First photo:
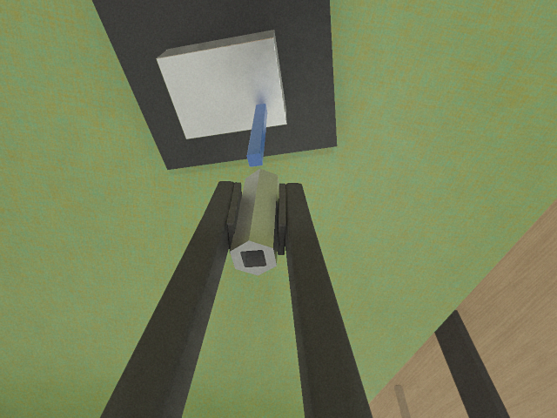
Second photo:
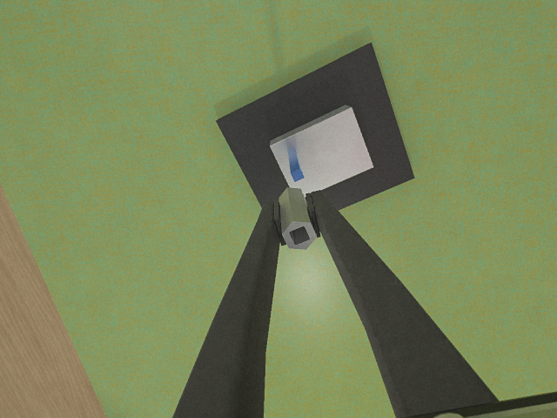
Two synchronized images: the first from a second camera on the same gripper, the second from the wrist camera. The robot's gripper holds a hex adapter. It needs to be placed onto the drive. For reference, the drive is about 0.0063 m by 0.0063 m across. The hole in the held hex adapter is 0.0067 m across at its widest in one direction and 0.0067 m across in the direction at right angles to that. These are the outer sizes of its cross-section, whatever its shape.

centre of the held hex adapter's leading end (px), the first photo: x=263, y=184
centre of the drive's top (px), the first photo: x=254, y=160
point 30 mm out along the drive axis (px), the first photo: x=249, y=199
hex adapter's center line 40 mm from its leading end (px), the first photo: x=253, y=258
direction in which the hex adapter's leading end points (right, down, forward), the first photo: [0.03, -0.60, 0.80]
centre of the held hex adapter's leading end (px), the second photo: x=292, y=199
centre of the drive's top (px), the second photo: x=297, y=175
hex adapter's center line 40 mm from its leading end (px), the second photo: x=299, y=235
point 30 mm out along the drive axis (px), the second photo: x=300, y=192
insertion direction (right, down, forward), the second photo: [0.00, -0.38, 0.93]
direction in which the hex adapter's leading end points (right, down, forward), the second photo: [-0.03, -0.40, 0.92]
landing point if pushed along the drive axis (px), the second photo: x=290, y=184
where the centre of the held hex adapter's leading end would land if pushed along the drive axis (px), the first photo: x=265, y=152

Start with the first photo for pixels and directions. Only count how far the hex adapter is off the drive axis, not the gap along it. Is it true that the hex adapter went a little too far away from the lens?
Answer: No

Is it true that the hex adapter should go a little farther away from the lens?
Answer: Yes

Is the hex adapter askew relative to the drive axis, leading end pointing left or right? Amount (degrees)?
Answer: right, 1°

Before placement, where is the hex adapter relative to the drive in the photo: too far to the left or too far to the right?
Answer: It's too far to the right.

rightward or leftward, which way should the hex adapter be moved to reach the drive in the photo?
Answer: leftward

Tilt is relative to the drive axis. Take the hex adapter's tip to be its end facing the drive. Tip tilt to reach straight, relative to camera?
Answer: 2° toward the camera.

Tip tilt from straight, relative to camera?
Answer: 2° away from the camera.
